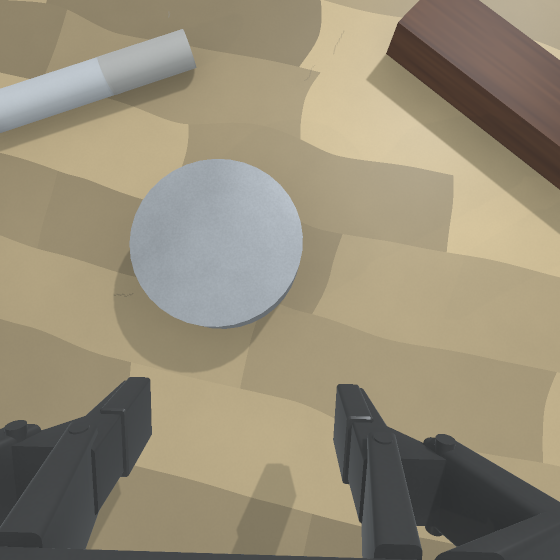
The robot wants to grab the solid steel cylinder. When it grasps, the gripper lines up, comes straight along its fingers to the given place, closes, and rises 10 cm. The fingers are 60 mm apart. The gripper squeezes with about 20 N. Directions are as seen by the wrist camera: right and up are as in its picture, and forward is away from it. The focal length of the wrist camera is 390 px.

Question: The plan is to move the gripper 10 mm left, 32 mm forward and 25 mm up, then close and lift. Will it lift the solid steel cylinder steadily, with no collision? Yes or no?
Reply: No
